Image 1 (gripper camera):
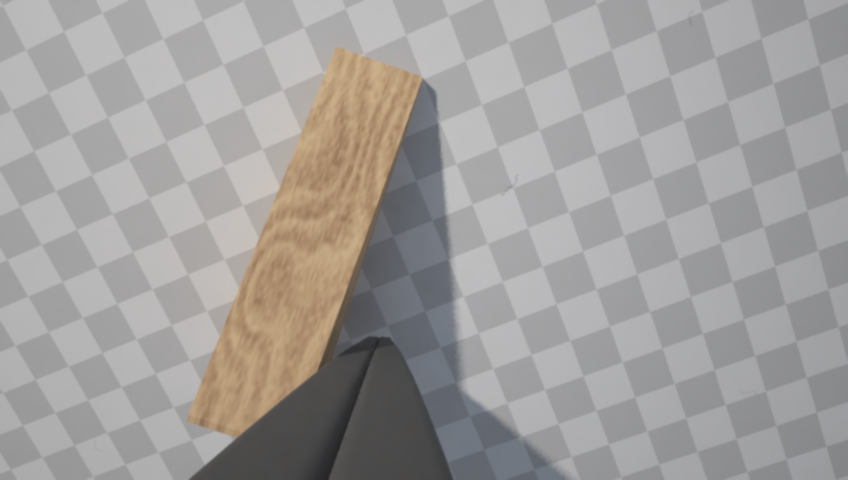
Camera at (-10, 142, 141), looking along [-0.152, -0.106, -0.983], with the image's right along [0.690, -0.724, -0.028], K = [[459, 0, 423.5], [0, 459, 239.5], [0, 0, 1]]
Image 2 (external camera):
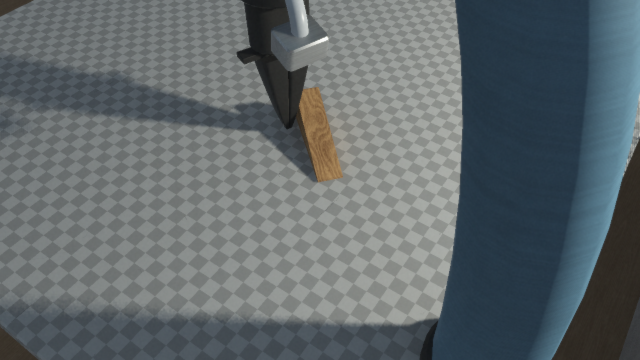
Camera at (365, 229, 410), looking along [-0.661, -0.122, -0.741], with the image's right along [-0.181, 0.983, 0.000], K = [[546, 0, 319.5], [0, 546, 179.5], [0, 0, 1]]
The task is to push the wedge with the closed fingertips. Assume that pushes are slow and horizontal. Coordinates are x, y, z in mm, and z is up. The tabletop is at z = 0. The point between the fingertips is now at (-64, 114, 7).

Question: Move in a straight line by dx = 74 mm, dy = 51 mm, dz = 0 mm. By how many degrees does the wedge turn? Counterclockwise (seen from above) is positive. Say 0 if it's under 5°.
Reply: 0
